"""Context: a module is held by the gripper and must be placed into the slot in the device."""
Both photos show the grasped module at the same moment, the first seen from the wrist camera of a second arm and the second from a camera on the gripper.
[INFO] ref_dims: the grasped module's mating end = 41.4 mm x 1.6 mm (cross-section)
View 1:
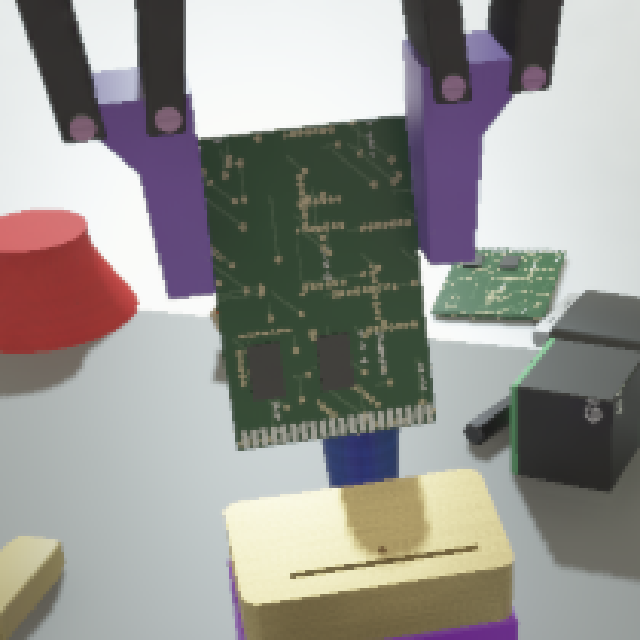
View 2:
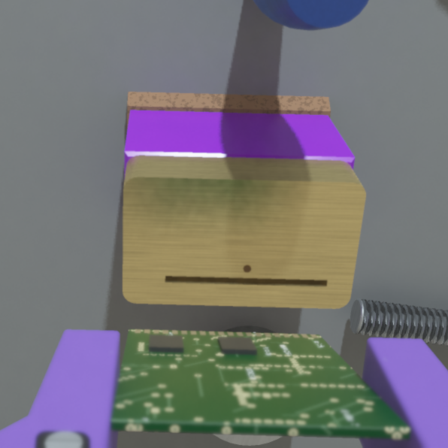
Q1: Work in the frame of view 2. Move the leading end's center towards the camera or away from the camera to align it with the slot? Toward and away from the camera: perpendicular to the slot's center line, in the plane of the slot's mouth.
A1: away
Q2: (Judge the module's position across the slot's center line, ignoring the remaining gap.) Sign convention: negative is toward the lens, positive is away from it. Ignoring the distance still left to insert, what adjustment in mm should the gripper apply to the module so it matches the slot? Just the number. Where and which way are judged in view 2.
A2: 5.8
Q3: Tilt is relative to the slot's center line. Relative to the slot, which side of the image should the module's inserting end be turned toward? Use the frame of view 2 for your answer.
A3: Right
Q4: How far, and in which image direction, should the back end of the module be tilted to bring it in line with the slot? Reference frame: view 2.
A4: 3.9° to the left
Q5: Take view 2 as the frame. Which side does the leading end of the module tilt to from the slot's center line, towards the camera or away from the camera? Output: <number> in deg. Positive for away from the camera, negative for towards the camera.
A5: 21.1
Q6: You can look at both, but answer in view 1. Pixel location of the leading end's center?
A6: [337, 436]
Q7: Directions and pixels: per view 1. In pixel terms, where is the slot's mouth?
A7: [385, 561]
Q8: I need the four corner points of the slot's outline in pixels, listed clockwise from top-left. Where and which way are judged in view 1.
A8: [288, 573], [478, 544], [480, 549], [290, 579]
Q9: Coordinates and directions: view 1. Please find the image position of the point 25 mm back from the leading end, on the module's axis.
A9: [322, 315]
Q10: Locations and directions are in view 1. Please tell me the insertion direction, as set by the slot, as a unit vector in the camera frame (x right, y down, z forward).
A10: [0.02, 0.77, 0.64]
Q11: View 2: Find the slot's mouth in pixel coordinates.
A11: [246, 281]
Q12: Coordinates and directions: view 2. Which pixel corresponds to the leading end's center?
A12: [223, 335]
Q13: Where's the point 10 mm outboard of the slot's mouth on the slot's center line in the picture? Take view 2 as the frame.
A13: [249, 301]
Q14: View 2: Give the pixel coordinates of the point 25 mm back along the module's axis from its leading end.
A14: [234, 363]
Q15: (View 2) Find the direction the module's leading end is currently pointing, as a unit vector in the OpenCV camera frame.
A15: [0.01, -0.06, 1.00]
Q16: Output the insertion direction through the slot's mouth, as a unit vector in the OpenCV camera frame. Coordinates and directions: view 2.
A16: [0.01, -0.42, 0.91]
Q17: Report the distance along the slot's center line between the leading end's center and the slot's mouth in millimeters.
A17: 31.8 mm
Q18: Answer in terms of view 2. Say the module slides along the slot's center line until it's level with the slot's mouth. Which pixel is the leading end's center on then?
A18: [215, 266]
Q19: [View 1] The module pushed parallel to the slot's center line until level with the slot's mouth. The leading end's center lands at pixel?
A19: [344, 554]
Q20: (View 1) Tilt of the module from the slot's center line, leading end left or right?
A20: right
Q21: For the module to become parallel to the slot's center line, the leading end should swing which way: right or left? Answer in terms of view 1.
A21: left
